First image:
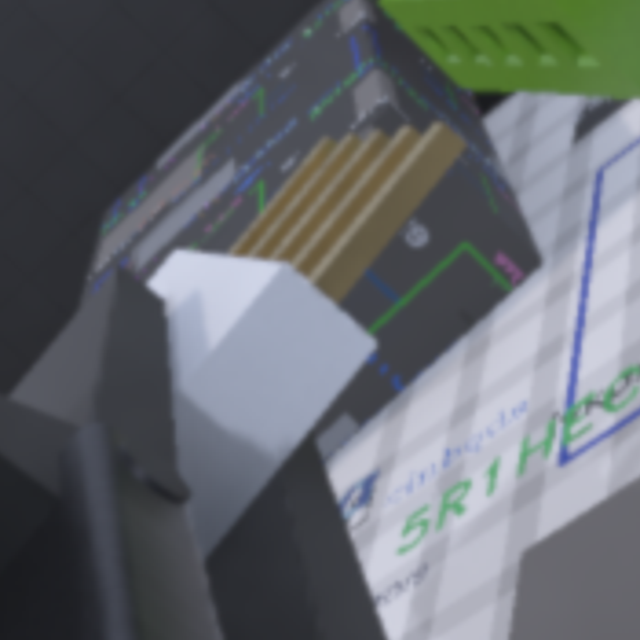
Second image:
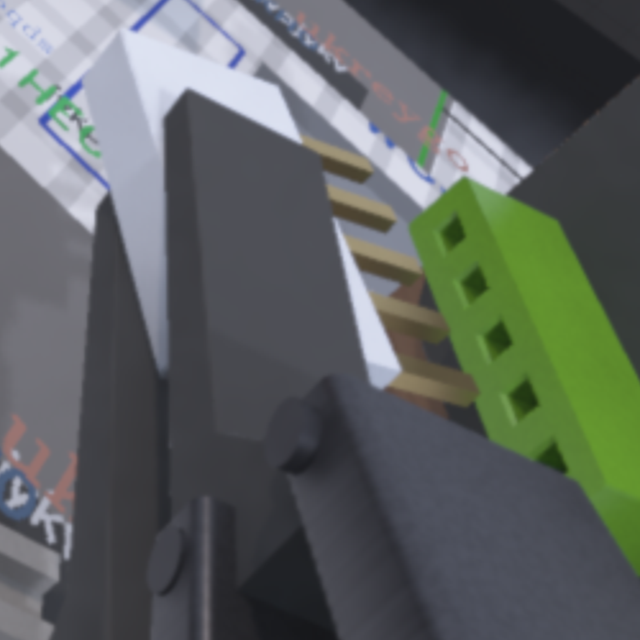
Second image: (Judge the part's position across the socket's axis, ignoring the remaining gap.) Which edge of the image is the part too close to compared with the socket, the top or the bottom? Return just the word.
top

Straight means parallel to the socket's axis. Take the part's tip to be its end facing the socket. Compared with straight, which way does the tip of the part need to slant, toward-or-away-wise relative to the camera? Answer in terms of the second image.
Toward the camera

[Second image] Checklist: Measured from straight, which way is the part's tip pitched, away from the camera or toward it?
The tip is pitched 2.0° away from the camera.

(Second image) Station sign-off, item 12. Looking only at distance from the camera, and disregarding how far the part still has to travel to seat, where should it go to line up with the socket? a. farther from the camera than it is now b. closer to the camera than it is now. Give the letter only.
b

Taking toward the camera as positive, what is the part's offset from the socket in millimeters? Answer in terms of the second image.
-4.5 mm

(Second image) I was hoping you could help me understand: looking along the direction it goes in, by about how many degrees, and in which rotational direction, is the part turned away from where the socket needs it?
1.8° counterclockwise

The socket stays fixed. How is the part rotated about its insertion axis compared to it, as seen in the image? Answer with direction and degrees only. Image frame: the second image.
counterclockwise 1.8 degrees

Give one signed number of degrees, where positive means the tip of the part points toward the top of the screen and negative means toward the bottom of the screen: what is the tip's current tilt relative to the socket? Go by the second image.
4.7

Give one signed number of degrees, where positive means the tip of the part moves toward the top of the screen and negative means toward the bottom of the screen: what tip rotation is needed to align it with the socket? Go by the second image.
-4.7
